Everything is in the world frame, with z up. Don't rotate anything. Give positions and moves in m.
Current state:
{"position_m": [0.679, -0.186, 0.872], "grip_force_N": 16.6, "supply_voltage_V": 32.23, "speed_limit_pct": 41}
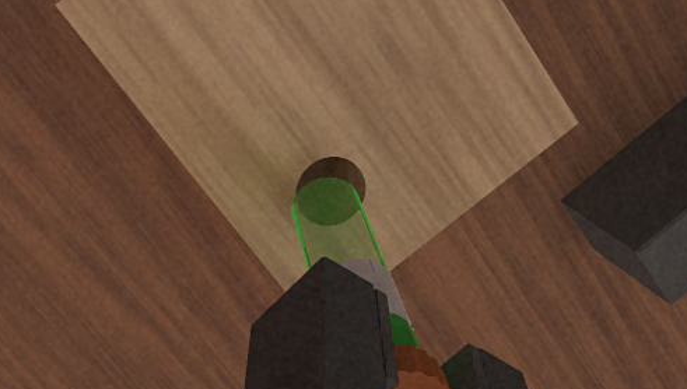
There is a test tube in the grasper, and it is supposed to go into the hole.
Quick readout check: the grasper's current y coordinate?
-0.186
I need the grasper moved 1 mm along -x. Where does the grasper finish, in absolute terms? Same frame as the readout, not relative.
[0.678, -0.186, 0.872]
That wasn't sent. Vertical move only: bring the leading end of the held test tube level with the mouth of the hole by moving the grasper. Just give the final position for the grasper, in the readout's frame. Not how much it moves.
[0.679, -0.186, 0.867]
